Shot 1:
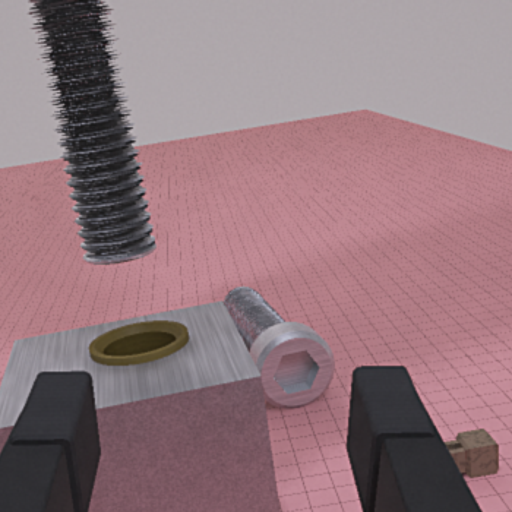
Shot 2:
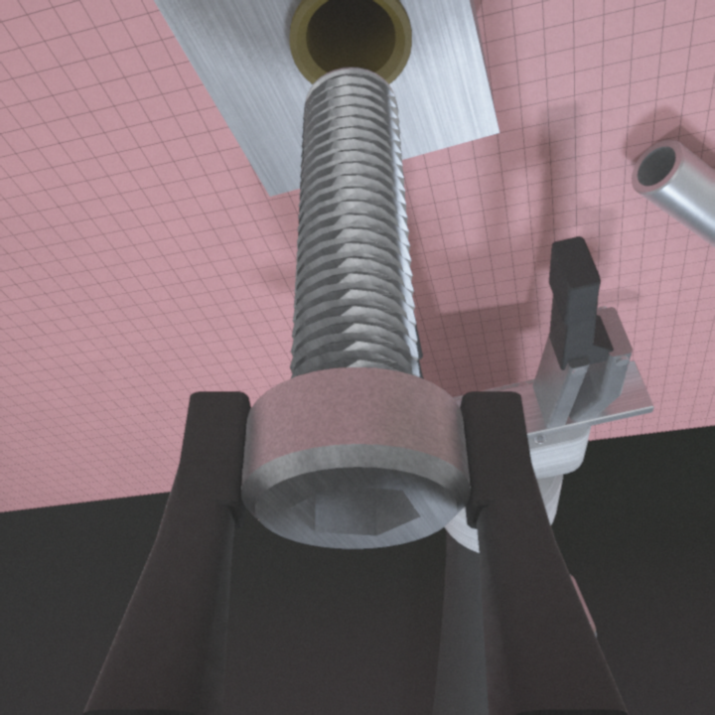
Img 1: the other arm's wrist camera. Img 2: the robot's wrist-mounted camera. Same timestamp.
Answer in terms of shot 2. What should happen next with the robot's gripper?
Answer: It's lined up and straight, so push it straight in.
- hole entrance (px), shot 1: (138, 338)
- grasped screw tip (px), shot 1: (120, 254)
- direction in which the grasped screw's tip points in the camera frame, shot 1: [0.14, 0.90, 0.42]
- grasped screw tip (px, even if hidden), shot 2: (350, 108)
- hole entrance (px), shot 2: (350, 44)
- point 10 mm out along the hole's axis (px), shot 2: (350, 69)
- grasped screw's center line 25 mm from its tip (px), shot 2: (352, 190)
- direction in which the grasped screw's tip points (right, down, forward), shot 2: [-0.01, -0.81, 0.59]
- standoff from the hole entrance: 0.0237 m
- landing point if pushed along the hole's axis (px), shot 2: (350, 43)
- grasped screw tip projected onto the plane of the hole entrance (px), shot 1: (138, 338)
